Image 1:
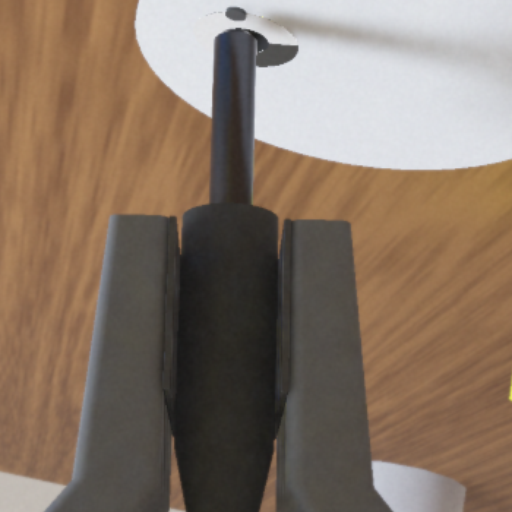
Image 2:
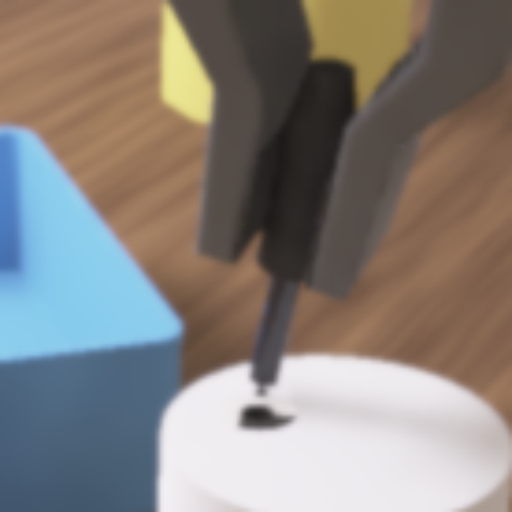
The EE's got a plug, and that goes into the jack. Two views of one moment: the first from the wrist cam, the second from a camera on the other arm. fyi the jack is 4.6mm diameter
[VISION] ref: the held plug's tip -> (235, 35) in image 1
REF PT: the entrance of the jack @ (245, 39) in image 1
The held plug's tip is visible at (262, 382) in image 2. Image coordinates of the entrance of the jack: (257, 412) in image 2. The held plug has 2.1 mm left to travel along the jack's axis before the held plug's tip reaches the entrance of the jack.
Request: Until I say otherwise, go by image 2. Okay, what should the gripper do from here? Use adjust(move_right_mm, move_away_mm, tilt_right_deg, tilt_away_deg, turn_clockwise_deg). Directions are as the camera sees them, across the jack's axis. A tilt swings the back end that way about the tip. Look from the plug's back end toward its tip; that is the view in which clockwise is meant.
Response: adjust(-0.5, -4.4, -9, 5, 0)
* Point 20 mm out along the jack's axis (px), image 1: (206, 230)
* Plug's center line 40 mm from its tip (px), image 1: (223, 460)
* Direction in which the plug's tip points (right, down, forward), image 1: [0.02, -0.97, 0.22]
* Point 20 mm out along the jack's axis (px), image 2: (264, 271)
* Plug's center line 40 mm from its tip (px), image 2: (324, 110)
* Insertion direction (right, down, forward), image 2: [-0.04, 0.92, 0.40]
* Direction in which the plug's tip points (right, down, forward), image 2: [-0.18, 0.87, 0.47]
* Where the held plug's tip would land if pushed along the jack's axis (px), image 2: (261, 396)
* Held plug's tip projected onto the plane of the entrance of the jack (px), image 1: (239, 15)

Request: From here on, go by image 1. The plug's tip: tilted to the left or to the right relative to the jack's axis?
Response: Left

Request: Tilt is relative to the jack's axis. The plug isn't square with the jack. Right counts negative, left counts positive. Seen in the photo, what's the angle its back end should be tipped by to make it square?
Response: 10°
